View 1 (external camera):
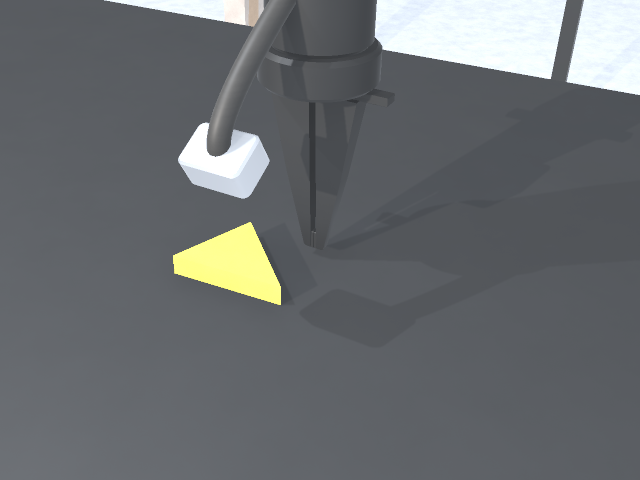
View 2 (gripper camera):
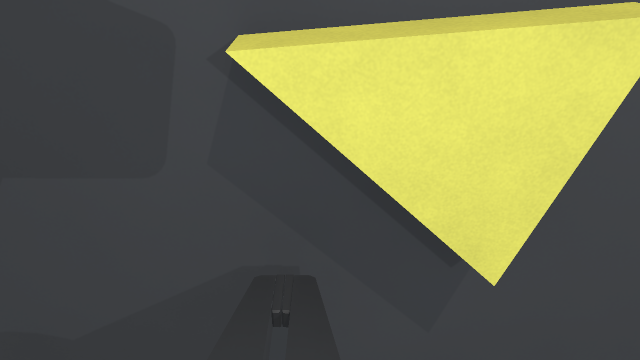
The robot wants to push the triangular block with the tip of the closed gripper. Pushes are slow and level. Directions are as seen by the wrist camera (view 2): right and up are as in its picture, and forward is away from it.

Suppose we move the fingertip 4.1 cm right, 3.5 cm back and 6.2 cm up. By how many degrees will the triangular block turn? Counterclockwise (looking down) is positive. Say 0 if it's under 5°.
-43
